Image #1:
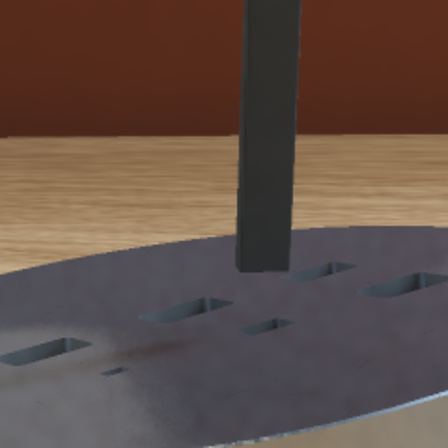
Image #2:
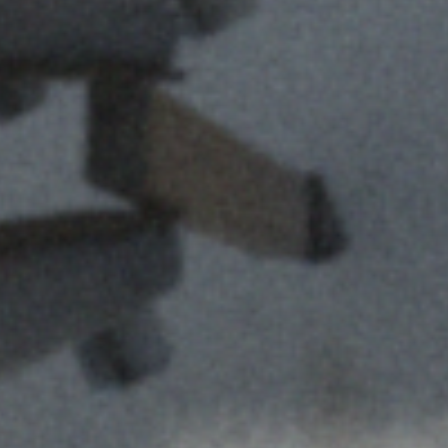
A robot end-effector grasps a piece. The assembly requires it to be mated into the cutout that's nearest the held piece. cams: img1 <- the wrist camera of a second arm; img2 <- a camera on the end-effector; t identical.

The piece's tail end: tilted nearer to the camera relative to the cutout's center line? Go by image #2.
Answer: Yes
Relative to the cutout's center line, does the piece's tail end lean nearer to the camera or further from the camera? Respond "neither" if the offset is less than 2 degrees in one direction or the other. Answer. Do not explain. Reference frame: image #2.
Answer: Nearer
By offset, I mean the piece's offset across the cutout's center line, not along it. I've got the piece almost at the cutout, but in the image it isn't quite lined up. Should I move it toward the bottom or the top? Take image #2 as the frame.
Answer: bottom
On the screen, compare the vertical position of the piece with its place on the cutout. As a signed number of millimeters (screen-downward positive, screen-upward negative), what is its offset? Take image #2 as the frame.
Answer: -0.7 mm
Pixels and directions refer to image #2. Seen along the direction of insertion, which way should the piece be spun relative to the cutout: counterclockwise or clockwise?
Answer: It should be spun counterclockwise.
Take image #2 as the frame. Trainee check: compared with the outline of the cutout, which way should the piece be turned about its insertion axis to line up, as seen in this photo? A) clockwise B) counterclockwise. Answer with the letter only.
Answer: B
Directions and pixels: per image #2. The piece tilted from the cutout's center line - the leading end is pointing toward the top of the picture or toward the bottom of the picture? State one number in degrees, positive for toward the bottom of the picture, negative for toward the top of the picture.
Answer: 7.5
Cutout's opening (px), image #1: (265, 326)
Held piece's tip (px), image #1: (262, 267)
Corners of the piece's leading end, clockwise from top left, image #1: (234, 264), (283, 263), (290, 271), (240, 272)
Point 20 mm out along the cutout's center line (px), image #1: (247, 185)
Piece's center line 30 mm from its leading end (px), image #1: (270, 47)
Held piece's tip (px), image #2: (280, 217)
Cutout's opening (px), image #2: (309, 220)
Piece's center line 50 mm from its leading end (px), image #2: (134, 141)
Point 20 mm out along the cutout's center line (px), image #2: (245, 232)
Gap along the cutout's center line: 8.2 mm
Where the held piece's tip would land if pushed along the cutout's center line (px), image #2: (305, 213)
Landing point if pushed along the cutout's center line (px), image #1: (269, 325)
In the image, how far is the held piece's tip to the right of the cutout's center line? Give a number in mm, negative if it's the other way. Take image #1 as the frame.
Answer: 0.6
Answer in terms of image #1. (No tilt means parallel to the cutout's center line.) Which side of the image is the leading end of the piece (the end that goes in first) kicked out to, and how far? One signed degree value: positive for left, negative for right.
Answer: 8.9°
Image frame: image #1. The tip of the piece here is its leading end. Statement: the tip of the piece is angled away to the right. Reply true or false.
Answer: false
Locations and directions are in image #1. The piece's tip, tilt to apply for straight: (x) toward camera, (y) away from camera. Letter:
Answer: x
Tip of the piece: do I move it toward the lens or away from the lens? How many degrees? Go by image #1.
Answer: Toward the lens, 2.8°
